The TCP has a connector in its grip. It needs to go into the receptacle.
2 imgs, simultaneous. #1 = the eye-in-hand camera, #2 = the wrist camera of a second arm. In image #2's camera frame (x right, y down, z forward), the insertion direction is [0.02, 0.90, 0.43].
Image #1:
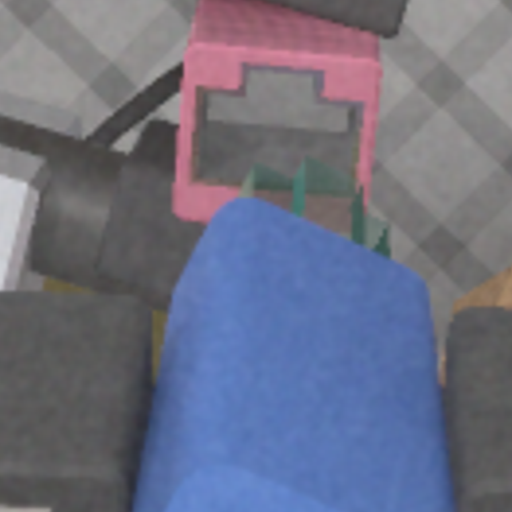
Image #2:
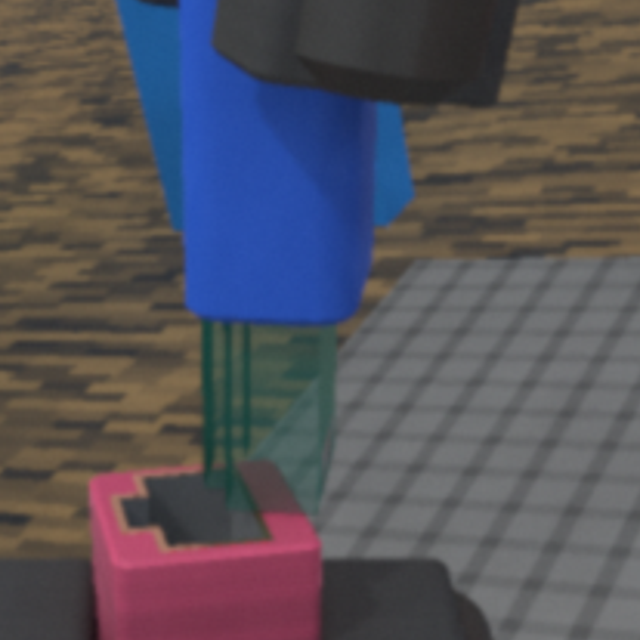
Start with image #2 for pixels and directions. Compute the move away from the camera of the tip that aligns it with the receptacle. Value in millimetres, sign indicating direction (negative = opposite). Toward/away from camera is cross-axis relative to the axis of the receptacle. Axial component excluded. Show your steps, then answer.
Image #2: tip at x=282, y=481, receptacle at x=200, y=506
Image #1: tip at x=303, y=226, receptacle at x=276, y=142
Let g be the gap along the axis, d the offset away from image #2's camera, and s the offset to the right in image #2
s ≈ 6.0 mm
In image #2 it looks 1.8 mm out along the axis: 0.9 g + 0.43 d - 0.01 s = 1.8
In image #1 it looks 2.6 mm across the axis (right is positive): 0.98 d - 0.22 s = 2.6
Solving: g = 0.2 mm, d = 4.0 mm
=> -4.0

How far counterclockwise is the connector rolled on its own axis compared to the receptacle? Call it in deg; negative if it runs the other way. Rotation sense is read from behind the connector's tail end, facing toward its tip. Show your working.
Across its tip, its midline runs from x=223, y=477 to x=341, y=484
Matched to the receptacle, that would run from x=224, y=486 to x=339, y=475
So it's rolled about 21° clockwise
=> -21
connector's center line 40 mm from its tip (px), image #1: x=295, y=455
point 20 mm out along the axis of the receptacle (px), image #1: x=269, y=232
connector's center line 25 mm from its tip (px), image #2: x=283, y=146
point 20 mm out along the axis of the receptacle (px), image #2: x=195, y=237
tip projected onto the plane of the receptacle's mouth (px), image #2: x=282, y=482
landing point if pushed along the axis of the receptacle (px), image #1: x=303, y=225

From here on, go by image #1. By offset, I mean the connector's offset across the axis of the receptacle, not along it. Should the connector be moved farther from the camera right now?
No
